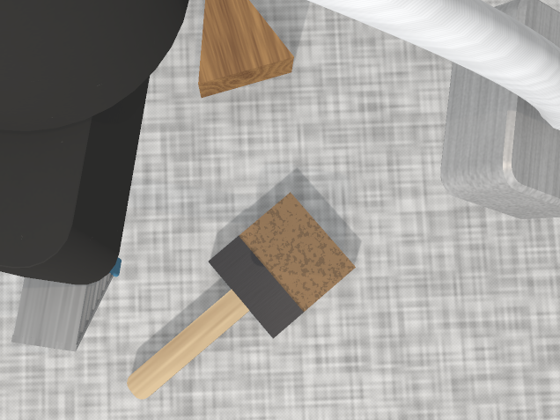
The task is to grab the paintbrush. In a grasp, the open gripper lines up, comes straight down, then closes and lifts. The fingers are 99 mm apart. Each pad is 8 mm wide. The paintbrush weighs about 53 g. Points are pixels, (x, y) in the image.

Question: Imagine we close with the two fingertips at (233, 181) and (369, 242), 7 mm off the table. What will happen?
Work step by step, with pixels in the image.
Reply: Way in: clear.
The fingers overlap it by 5 mm from their tips.
They meet a corner or a slope.
That's too steep for friction to hold.
Answer: It slips out as the fingers close.
